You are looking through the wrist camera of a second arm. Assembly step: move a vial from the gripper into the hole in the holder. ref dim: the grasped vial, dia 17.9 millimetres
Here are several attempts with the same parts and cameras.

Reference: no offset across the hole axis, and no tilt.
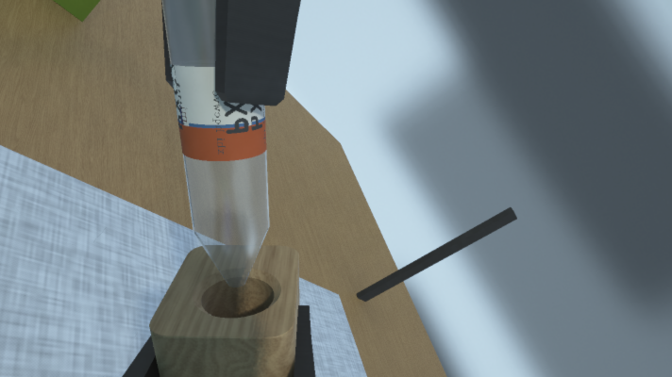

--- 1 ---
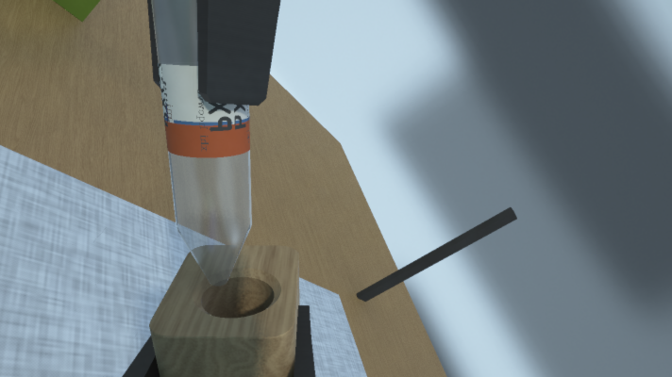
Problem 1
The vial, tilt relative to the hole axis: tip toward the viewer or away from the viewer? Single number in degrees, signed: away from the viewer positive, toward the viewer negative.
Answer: -2
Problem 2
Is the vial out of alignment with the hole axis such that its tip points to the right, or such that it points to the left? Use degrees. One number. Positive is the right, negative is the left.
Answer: -2
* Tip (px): [218, 281]
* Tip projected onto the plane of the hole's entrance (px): [219, 287]
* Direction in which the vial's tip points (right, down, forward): [-0.04, 0.91, 0.42]
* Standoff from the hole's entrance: 2.0 mm

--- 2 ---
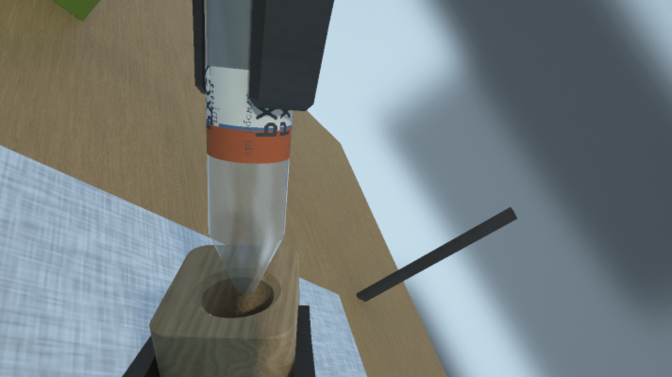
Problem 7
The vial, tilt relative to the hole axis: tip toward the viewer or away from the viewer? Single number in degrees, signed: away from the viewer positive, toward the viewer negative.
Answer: -3
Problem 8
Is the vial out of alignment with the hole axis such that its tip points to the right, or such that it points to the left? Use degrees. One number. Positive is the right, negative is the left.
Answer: -5
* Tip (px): [245, 290]
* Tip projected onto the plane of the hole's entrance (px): [246, 295]
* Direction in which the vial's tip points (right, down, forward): [-0.08, 0.92, 0.39]
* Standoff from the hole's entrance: 1.6 mm

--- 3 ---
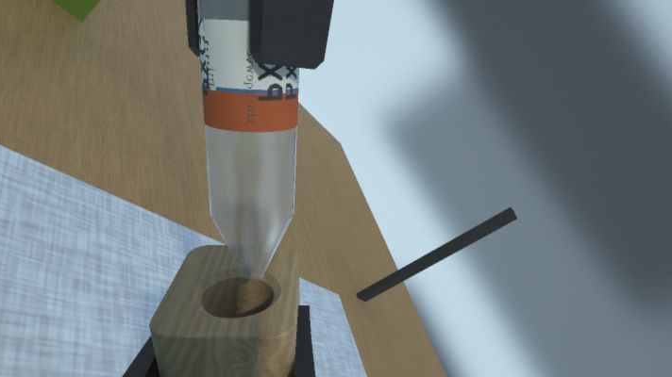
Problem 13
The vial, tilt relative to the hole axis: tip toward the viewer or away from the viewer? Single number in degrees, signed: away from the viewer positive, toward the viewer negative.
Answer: -1
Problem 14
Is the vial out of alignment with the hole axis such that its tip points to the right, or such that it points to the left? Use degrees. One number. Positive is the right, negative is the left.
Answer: -3
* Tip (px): [253, 275]
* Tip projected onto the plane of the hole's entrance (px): [255, 308]
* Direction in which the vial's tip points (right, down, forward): [-0.05, 0.90, 0.43]
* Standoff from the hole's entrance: 9.6 mm

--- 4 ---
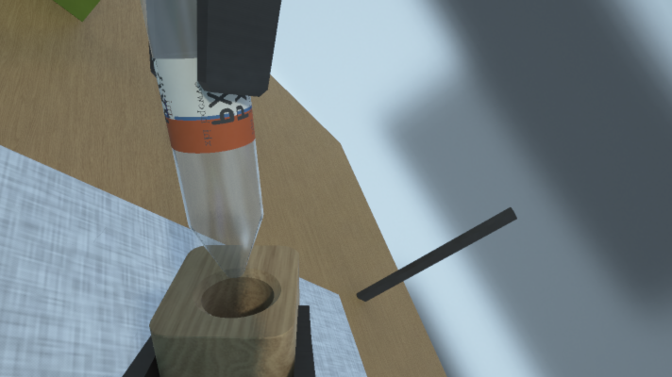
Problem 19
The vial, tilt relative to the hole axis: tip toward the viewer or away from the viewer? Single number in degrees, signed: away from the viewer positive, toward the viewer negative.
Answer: 1
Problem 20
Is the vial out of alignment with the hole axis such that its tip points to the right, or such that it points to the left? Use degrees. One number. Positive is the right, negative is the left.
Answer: 3
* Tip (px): [235, 273]
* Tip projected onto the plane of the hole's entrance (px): [236, 286]
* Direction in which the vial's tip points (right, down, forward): [0.05, 0.87, 0.48]
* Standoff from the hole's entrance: 4.2 mm

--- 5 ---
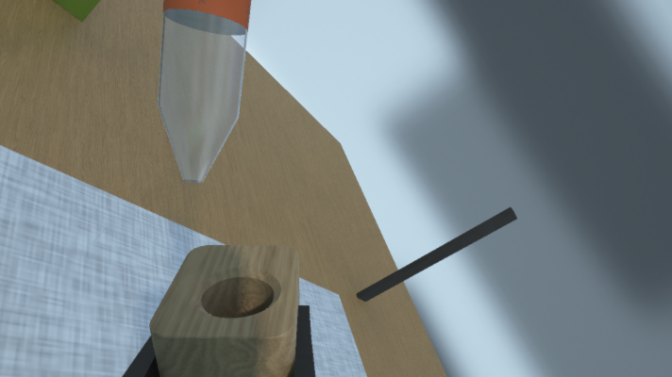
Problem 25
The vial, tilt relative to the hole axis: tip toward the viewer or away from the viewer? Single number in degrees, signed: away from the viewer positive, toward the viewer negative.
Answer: -12
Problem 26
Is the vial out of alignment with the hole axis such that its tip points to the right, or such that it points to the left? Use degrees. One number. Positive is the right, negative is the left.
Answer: -11
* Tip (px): [193, 181]
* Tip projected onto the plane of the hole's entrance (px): [205, 280]
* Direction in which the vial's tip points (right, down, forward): [-0.15, 0.96, 0.23]
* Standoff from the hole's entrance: 28.3 mm

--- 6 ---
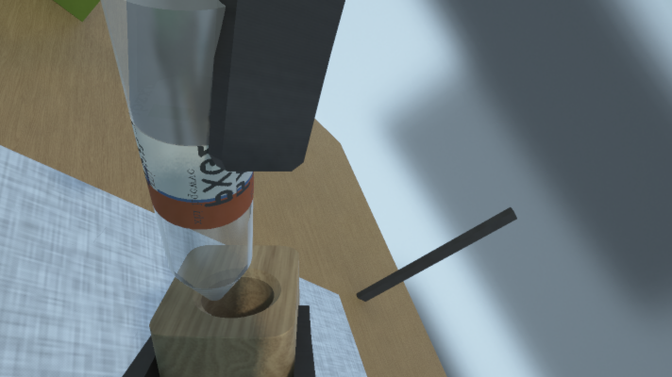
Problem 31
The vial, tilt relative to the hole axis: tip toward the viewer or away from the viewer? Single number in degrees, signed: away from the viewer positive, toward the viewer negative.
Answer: 24
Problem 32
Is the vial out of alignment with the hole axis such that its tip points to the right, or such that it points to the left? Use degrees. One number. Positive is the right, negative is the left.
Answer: -1
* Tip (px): [215, 292]
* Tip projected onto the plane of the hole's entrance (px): [216, 302]
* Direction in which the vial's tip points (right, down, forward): [-0.12, 0.63, 0.77]
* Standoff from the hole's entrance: 2.8 mm
